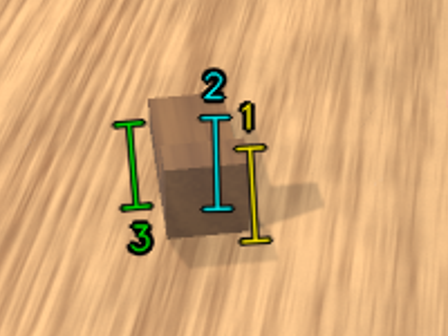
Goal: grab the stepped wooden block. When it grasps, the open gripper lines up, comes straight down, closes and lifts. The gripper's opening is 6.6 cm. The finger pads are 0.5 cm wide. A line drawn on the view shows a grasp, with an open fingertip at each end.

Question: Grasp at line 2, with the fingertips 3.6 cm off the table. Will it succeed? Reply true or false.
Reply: true
